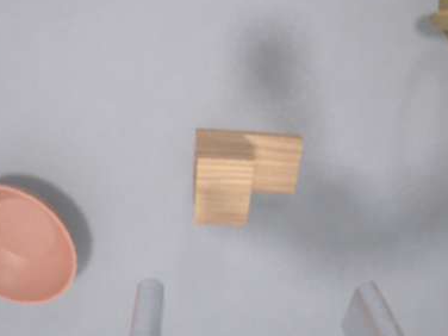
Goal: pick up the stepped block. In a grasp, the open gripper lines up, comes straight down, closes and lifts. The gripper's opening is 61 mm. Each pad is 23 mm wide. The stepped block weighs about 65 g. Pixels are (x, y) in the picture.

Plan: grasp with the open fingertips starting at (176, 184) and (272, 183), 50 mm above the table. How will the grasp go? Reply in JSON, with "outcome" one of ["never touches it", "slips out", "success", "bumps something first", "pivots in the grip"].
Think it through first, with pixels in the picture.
Way in: clear.
The fingers overlap it by 10 mm from their tips.
Width at the pads: 33 mm
Once gripped, the pads press on it head-on.
Weight: about 65 g
Center of mass: (229, 171), 8 mm horizontally from the middle of where it's gripped
The pads can hold that.
Answer: {"outcome": "success"}
